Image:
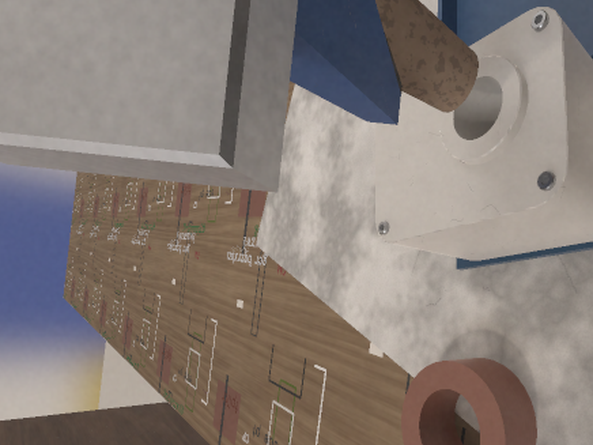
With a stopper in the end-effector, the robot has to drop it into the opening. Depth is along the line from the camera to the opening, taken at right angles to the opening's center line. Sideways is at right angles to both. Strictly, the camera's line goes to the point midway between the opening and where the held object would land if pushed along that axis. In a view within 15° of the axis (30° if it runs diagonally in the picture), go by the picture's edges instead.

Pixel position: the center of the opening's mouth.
[476, 108]
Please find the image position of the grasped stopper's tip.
[456, 81]
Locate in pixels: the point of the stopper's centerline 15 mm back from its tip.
[403, 44]
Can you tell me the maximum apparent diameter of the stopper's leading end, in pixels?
68 px
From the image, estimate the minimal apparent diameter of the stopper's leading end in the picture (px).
33 px
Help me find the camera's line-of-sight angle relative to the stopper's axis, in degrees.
59 degrees
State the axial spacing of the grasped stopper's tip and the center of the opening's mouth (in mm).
12.8 mm
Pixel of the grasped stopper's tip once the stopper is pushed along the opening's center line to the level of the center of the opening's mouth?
[488, 105]
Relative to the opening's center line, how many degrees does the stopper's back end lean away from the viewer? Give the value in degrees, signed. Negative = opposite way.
8
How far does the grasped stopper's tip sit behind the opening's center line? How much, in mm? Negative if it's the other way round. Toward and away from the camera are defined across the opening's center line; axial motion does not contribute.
-3.3
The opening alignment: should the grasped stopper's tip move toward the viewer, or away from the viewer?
Away
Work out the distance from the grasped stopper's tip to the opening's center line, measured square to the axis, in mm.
4.1 mm
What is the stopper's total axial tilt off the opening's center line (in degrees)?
8 degrees
